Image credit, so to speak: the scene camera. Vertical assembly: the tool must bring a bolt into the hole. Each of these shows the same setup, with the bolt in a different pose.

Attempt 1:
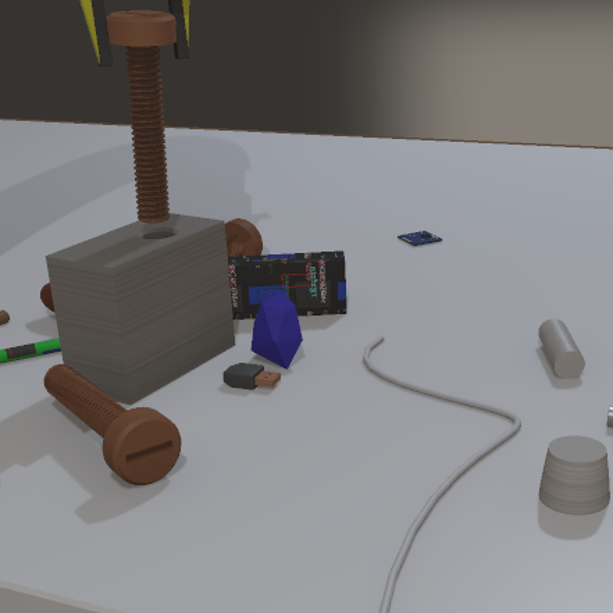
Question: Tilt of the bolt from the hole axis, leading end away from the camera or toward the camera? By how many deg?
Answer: 1.9 degrees away
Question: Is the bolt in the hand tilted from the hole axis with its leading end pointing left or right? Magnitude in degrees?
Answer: 3.0 degrees left
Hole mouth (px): (158, 233)

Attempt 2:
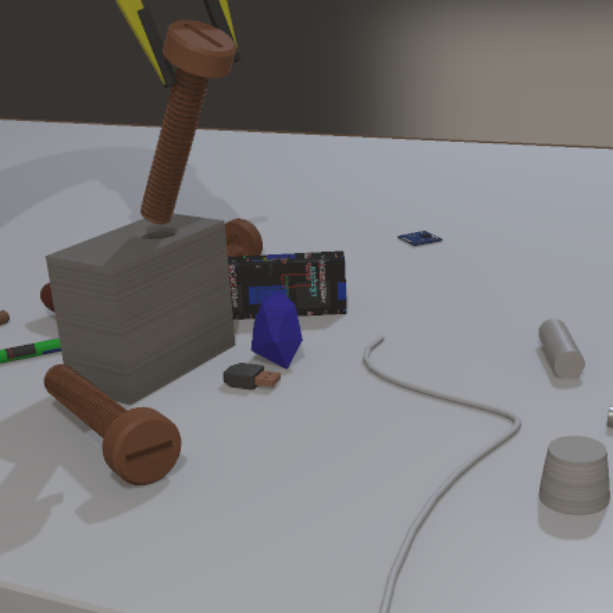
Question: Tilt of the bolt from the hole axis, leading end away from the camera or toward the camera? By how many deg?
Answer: 18.7 degrees away
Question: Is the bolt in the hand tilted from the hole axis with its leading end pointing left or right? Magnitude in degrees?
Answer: 18.2 degrees left
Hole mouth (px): (158, 233)

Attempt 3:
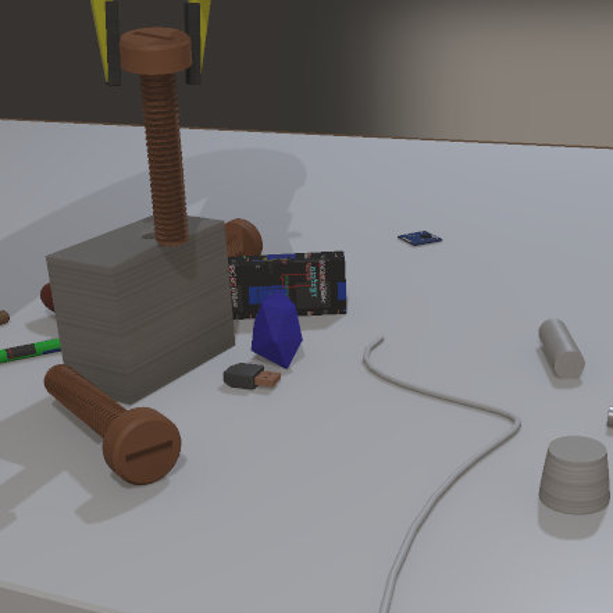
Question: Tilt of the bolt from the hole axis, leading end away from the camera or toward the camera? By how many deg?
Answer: 9.3 degrees away
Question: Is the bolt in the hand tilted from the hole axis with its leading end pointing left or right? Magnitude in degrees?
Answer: 1.0 degrees left
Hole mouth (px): (158, 233)

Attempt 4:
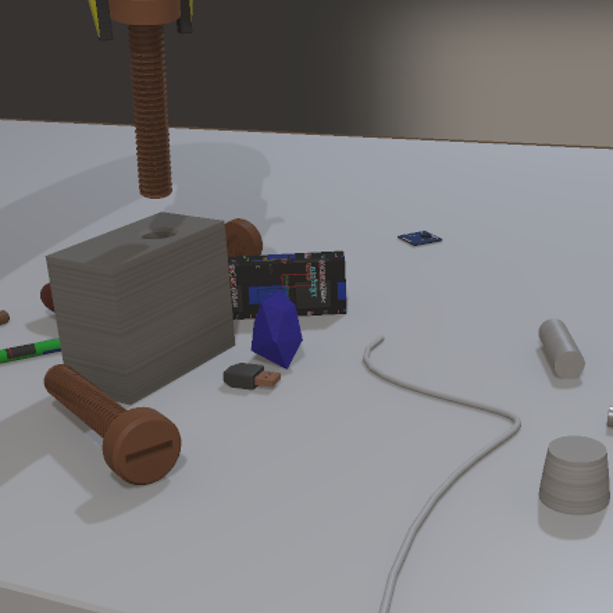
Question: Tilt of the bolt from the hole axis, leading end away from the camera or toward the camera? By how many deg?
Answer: 10.4 degrees away
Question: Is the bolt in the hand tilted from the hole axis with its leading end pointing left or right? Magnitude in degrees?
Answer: 2.9 degrees left
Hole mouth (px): (158, 233)

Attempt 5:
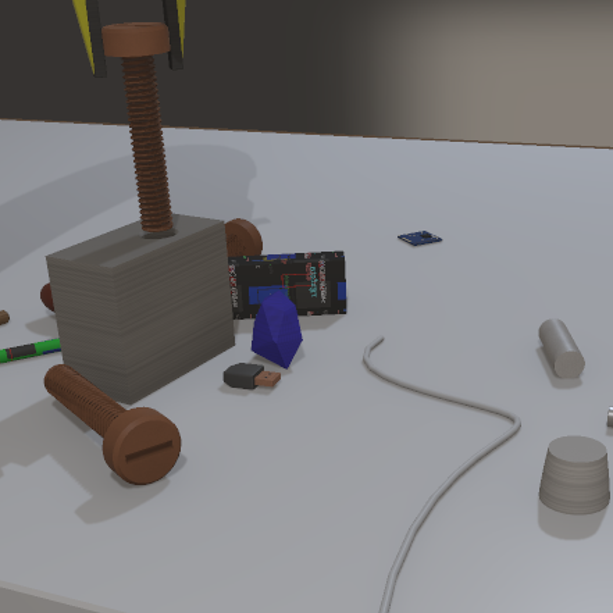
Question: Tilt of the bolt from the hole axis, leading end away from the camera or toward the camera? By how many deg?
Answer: 0.0 degrees
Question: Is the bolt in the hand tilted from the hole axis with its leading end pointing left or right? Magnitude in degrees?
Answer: 0.0 degrees
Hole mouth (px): (158, 233)

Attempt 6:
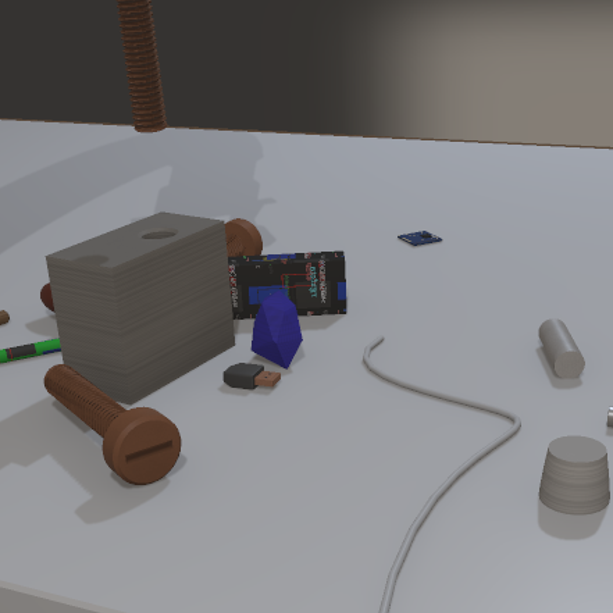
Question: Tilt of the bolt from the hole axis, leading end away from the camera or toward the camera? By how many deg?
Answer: 5.2 degrees away
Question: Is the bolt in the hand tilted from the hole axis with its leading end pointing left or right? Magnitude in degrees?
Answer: 1.1 degrees right
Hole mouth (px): (158, 233)

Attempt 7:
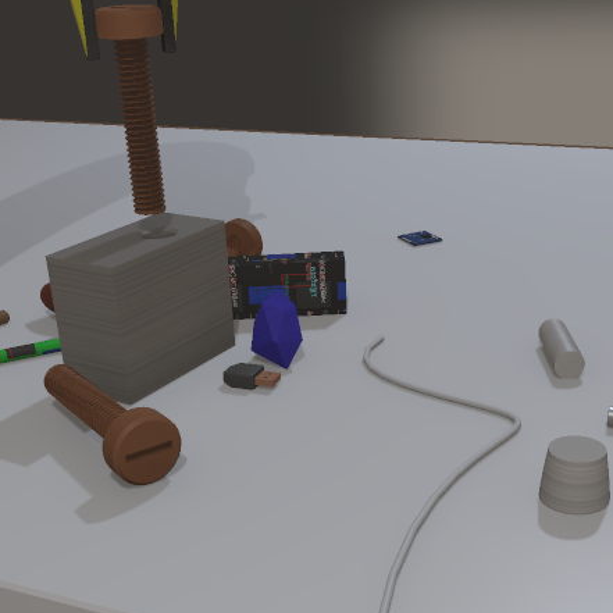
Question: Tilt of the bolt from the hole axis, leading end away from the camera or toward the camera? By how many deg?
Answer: 0.8 degrees away
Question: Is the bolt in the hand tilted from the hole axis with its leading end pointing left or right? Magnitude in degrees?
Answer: 0.2 degrees left
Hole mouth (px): (158, 233)

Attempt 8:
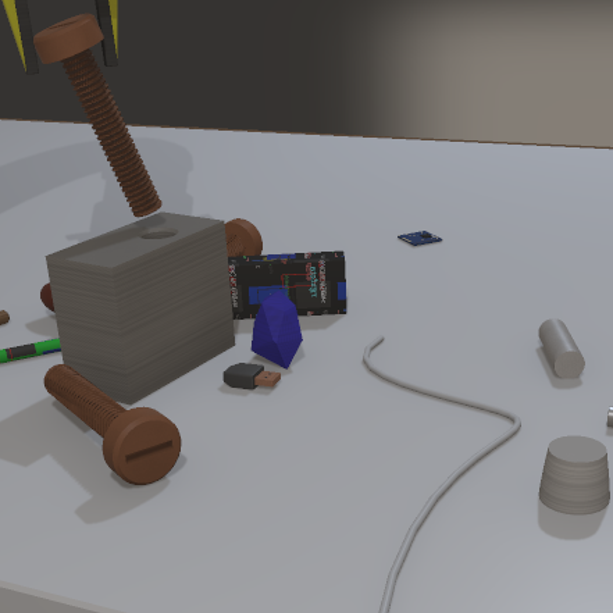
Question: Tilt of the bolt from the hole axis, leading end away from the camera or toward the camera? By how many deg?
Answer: 2.9 degrees away
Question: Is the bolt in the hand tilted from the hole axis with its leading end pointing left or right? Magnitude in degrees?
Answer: 17.8 degrees right
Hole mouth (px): (158, 233)
